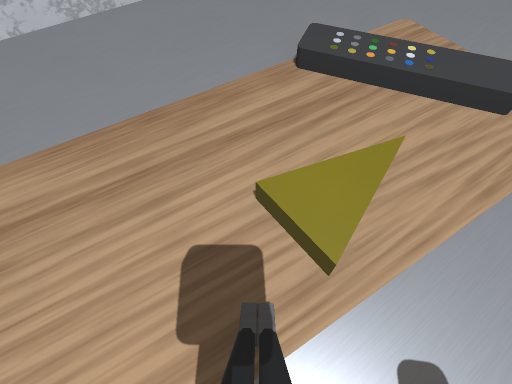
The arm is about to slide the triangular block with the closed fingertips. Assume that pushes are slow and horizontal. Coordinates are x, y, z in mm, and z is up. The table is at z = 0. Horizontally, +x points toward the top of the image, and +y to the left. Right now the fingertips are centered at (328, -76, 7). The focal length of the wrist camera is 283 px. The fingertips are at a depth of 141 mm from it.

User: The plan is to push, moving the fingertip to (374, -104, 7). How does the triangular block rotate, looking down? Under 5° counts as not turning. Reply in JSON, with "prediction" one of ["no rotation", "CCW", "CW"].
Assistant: {"prediction": "no rotation"}
